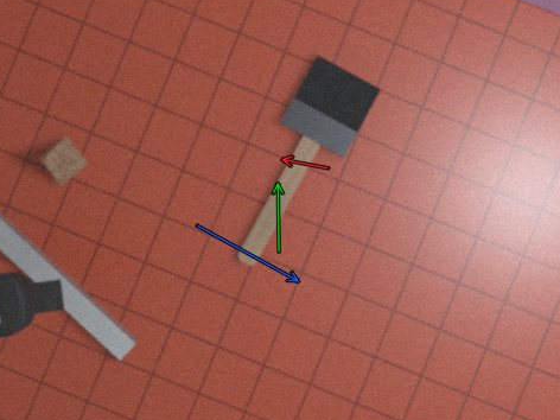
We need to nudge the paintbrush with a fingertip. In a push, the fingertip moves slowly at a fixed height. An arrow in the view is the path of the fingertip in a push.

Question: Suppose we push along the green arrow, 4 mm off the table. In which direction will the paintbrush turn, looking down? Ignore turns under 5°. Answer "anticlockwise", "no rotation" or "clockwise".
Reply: clockwise
